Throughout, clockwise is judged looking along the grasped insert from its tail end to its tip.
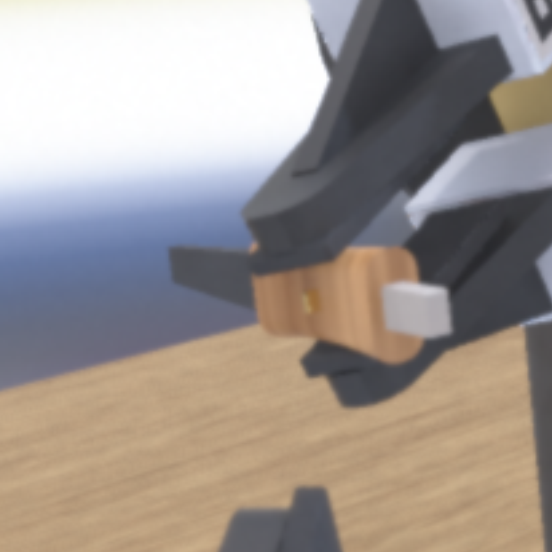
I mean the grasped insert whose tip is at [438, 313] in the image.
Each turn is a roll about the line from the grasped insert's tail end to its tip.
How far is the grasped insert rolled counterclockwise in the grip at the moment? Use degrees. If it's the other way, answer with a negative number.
21
